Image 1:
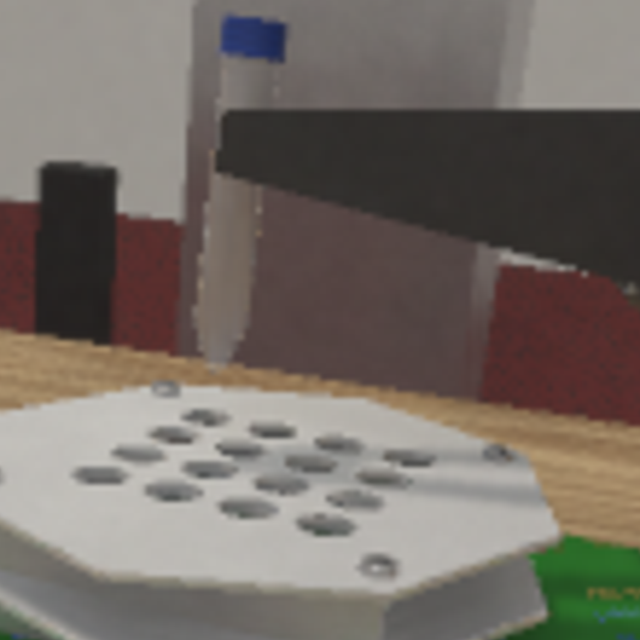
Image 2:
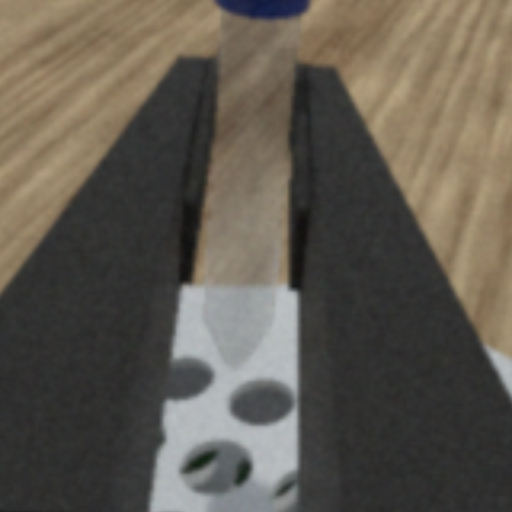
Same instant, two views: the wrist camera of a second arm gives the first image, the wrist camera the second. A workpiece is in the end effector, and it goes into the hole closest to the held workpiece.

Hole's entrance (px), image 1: (209, 469)
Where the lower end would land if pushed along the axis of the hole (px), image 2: (241, 465)
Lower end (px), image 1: (215, 370)
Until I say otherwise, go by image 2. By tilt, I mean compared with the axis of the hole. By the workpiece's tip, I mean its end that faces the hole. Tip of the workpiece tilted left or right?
Left
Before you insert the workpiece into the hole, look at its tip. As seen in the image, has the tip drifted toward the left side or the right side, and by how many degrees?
The left side, 6.2 degrees
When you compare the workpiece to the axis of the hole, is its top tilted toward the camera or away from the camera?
Toward
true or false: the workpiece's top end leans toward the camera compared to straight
true
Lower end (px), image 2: (234, 364)
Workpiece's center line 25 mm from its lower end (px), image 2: (246, 215)
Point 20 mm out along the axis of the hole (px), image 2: (208, 355)
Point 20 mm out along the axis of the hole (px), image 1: (215, 367)
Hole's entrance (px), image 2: (216, 466)
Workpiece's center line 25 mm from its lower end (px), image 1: (230, 235)
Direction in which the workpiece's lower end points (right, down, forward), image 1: [-0.12, 0.94, 0.31]
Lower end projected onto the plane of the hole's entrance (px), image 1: (209, 463)
